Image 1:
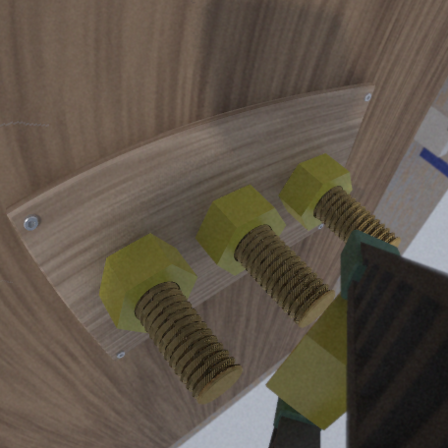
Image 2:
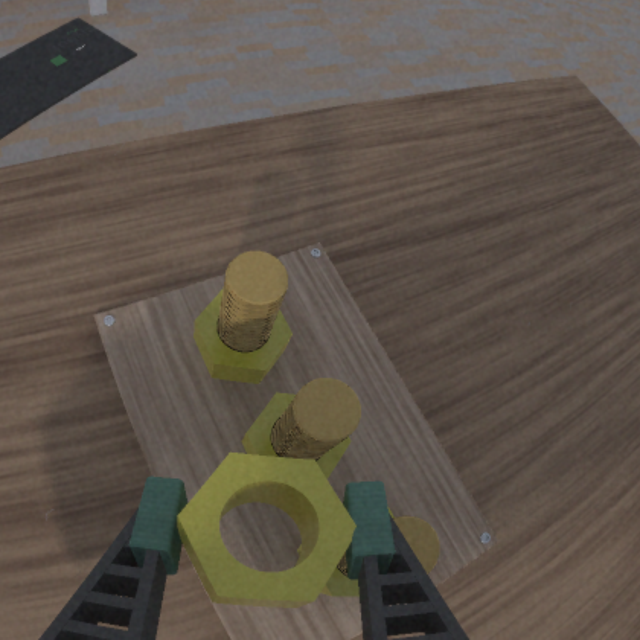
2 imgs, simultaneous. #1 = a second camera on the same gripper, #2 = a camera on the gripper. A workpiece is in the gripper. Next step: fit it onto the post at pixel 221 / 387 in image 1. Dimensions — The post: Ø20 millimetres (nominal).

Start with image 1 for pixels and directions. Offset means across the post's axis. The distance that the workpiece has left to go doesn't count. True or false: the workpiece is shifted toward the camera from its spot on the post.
True
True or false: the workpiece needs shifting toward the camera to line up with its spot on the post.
False
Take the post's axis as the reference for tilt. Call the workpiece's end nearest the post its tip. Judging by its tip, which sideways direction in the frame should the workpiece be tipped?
Right
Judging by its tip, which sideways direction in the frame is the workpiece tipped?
Left
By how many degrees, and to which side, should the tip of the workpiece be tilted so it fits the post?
8° to the right
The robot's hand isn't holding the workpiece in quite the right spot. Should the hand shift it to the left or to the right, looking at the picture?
It should shift it to the left.
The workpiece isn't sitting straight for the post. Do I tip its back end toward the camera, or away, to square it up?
Toward
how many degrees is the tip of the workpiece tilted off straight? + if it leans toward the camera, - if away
+8°
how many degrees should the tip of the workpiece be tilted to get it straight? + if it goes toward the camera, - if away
-8°
